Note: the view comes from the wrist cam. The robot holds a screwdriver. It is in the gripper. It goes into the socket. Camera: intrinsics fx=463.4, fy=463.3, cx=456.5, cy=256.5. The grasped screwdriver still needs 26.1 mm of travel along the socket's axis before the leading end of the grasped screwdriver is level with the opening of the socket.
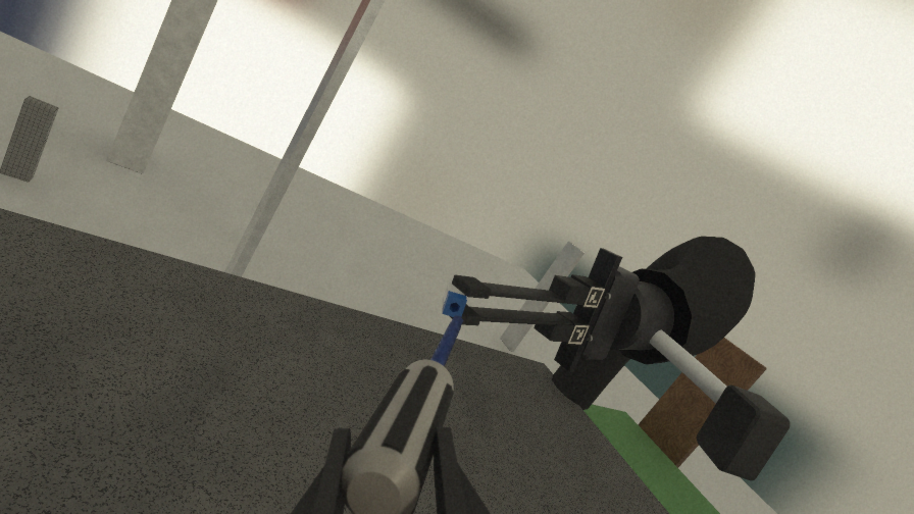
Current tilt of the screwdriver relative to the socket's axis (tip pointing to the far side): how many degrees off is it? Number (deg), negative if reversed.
7
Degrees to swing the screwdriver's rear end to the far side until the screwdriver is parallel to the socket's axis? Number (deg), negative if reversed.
7
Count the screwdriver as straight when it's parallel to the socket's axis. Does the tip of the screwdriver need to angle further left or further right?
Further left
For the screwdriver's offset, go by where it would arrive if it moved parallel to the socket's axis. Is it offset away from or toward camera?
Toward
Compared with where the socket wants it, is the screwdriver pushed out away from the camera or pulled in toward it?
Pulled in
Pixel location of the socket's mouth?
[454, 307]
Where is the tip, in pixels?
[457, 320]
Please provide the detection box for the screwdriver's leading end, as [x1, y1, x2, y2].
[452, 315, 463, 325]
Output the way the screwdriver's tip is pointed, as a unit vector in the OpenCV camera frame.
[0.14, -0.15, 0.98]
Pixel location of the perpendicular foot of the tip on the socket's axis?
[455, 325]
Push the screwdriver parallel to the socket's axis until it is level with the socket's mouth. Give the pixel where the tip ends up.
[456, 302]
